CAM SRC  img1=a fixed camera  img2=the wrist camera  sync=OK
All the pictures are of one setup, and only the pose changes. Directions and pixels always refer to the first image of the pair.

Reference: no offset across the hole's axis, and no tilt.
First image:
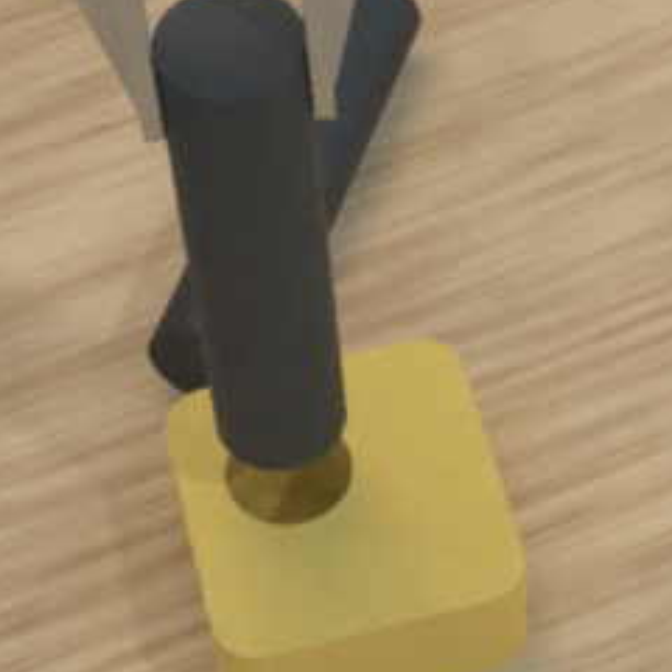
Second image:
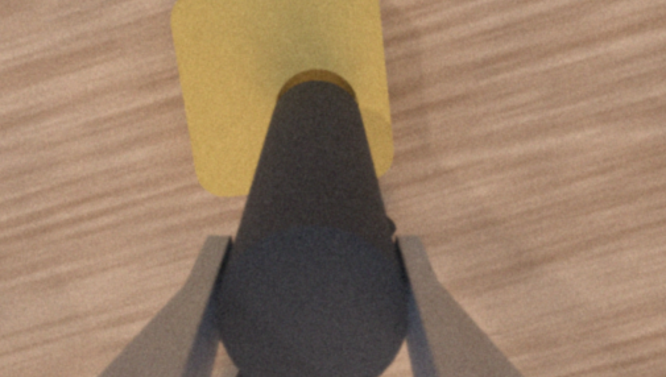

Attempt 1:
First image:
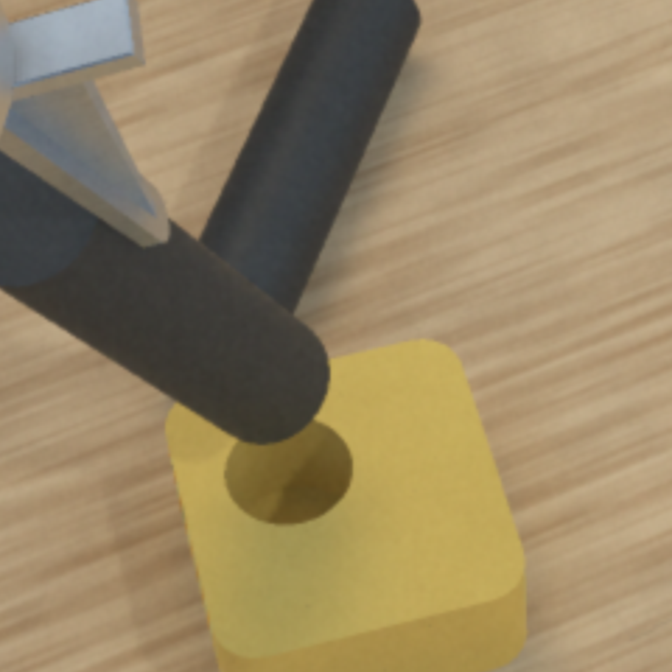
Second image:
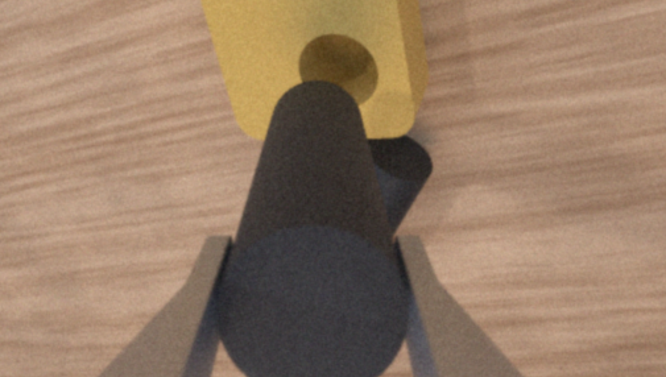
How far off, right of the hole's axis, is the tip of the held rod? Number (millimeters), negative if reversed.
-2.0

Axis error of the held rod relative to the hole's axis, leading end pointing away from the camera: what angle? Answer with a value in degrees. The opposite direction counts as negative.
+17
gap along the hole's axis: 34.9 mm

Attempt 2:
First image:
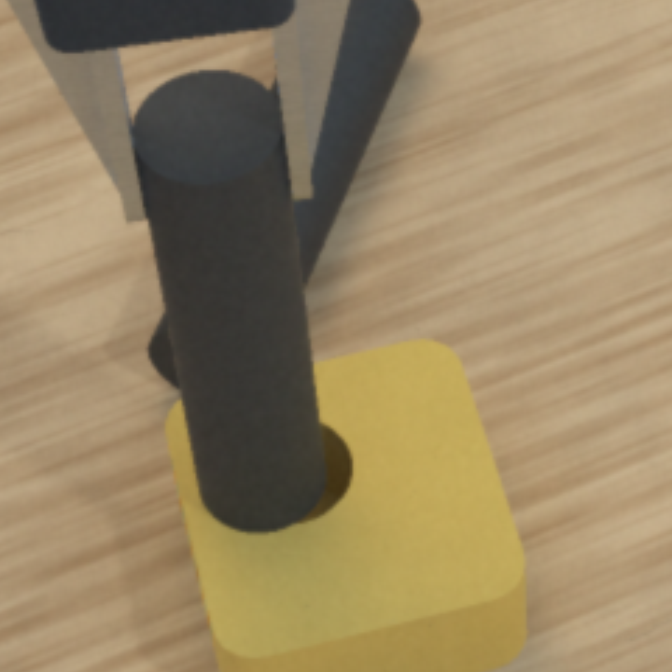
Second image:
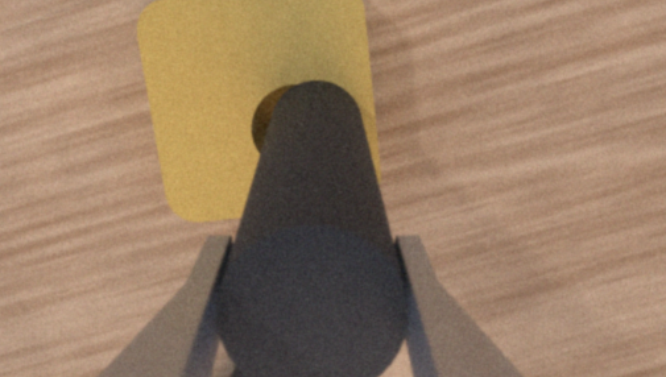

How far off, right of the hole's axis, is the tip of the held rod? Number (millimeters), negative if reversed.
-6.8

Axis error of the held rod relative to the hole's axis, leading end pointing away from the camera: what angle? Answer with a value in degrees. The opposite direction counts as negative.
0
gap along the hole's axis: 0.1 mm

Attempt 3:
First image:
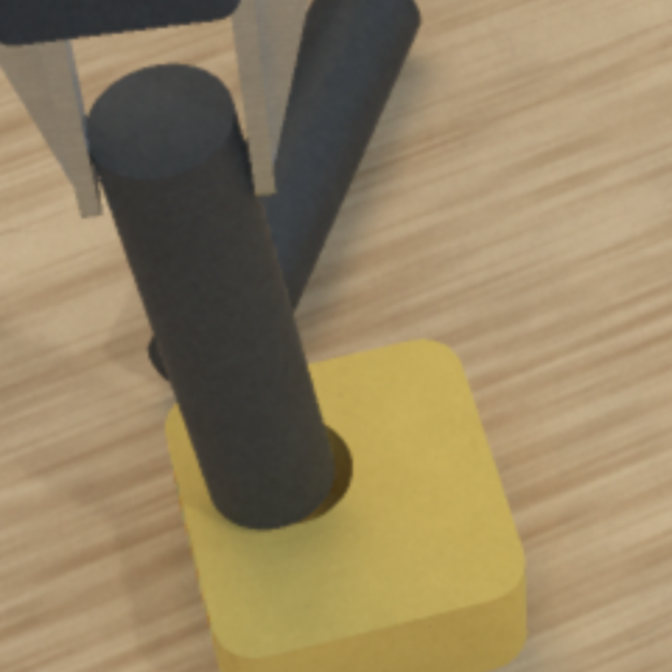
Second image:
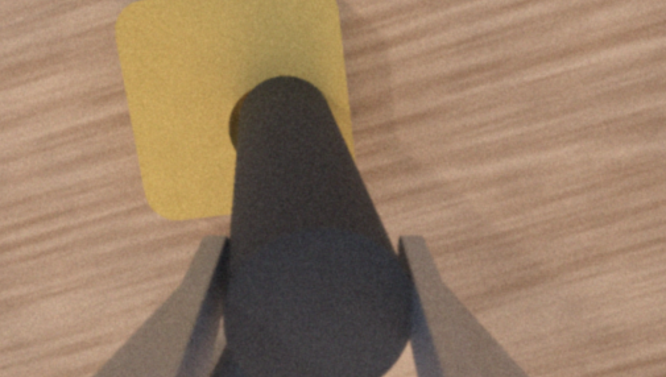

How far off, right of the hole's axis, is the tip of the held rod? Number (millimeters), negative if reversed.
-4.4

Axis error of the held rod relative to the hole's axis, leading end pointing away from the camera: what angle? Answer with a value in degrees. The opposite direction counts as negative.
-1
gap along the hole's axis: 4.7 mm

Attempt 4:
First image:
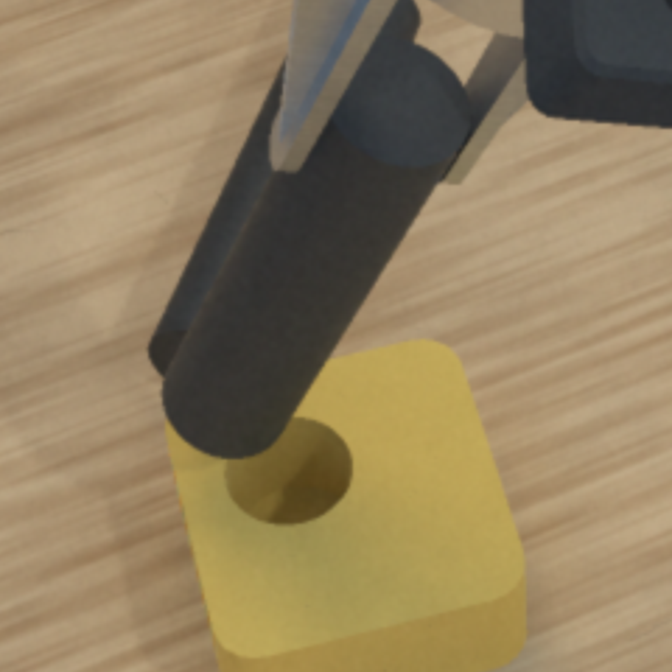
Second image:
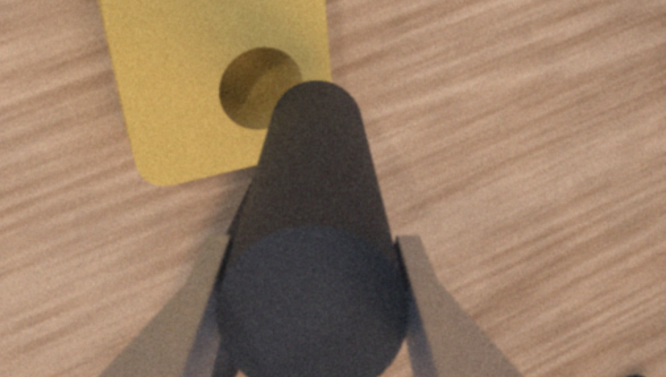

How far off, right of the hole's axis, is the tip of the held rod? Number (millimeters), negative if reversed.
-12.6

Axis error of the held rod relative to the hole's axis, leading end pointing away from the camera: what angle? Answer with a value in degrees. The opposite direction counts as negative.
+10
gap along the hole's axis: 24.5 mm

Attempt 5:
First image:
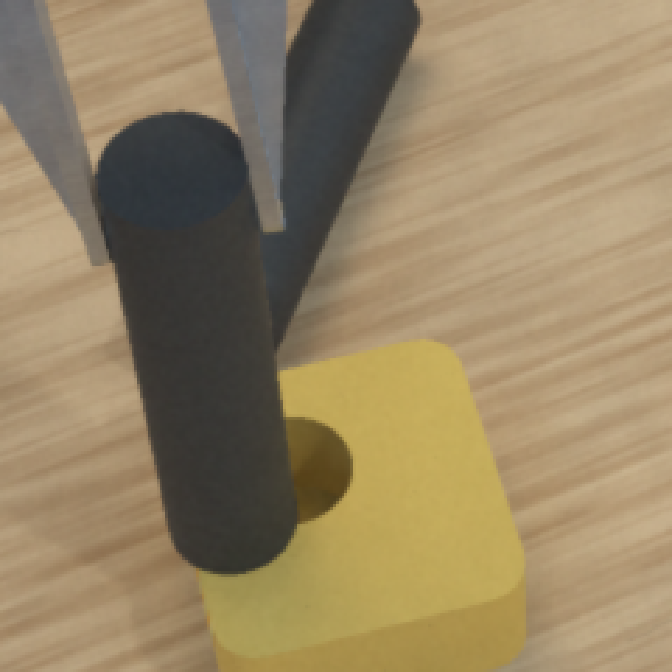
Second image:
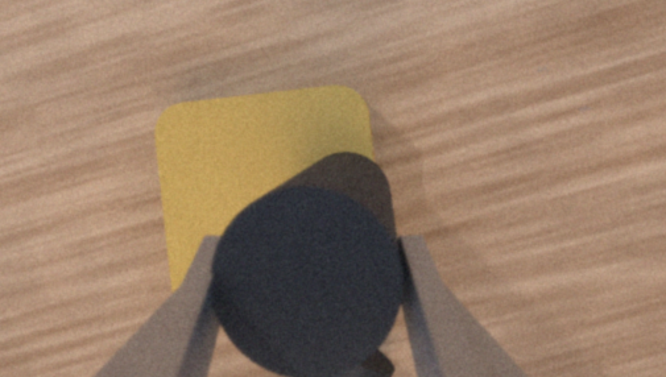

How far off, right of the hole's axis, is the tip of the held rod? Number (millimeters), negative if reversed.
-15.3

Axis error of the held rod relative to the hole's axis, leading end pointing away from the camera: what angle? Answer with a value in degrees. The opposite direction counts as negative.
0
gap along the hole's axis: 0.1 mm
